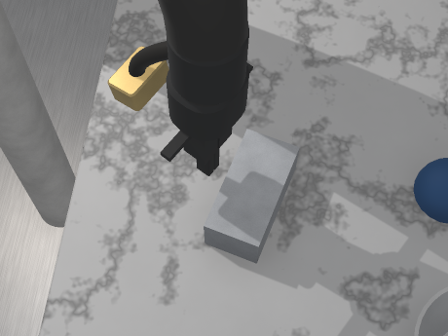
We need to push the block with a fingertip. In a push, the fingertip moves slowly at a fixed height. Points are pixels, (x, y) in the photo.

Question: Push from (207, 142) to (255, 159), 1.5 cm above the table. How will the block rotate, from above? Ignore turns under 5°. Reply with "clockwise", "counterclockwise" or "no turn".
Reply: clockwise
